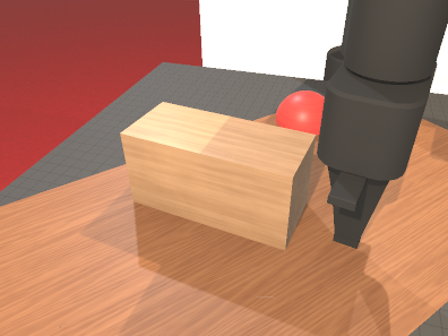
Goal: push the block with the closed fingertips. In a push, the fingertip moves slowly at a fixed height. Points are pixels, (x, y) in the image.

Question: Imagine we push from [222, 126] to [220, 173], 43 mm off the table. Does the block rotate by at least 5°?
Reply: No.

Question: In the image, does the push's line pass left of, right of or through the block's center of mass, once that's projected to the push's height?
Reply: Through it

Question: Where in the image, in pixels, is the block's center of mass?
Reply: [219, 170]
